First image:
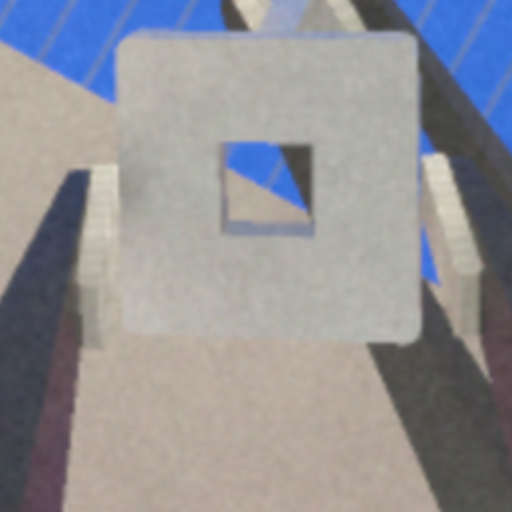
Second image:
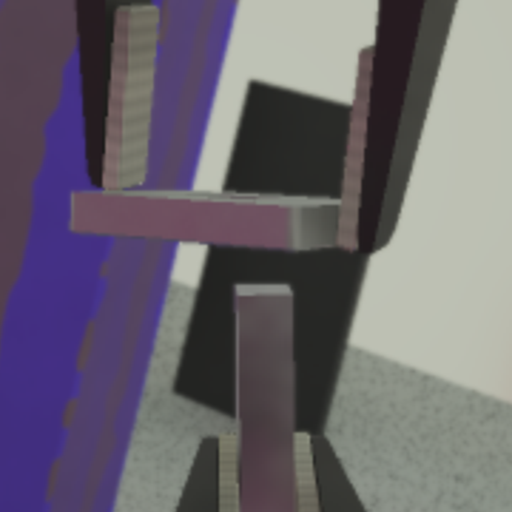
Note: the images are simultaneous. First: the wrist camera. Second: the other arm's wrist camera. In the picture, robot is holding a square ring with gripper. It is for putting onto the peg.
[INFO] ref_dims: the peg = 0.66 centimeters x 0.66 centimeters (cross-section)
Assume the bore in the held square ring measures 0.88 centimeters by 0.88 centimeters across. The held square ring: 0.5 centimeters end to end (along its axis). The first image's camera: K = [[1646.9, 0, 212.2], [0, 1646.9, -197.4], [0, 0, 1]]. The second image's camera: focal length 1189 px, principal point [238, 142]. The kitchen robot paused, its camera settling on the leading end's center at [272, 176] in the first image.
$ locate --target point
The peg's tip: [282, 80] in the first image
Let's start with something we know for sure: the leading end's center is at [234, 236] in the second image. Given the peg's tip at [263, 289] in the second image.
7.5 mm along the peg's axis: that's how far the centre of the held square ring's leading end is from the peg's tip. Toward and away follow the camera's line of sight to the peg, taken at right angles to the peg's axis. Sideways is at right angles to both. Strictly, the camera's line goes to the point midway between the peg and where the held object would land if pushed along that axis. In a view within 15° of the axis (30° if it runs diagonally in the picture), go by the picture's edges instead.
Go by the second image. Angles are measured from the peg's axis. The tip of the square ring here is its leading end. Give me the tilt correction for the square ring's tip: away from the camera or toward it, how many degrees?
Away from the camera, 5°
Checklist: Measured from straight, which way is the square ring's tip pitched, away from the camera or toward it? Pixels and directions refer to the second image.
The tip is pitched 5° toward the camera.
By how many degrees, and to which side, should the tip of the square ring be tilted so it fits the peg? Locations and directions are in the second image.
3° to the right
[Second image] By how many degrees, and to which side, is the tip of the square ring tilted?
3° to the left
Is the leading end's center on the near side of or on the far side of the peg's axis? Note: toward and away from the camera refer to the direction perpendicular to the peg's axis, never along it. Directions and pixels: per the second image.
Near side
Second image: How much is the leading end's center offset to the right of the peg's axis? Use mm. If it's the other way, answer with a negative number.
-3.4
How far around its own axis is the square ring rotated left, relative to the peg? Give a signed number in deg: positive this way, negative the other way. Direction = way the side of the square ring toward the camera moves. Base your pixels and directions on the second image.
30
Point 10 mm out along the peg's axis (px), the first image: [268, 112]
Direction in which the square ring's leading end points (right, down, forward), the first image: [0.16, -0.04, 0.99]
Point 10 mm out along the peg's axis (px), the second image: [262, 208]
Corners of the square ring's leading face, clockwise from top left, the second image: [64, 232], [188, 224], [389, 239], [294, 252]
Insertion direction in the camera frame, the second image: [0.01, 1.00, 0.07]
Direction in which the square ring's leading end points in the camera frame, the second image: [-0.04, 1.00, -0.01]
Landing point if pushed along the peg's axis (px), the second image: [235, 300]
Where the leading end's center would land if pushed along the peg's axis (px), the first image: [282, 149]
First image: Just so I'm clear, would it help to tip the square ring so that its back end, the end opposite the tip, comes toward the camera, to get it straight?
No
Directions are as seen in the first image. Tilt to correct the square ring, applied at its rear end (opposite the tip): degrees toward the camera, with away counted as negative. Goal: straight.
-5°
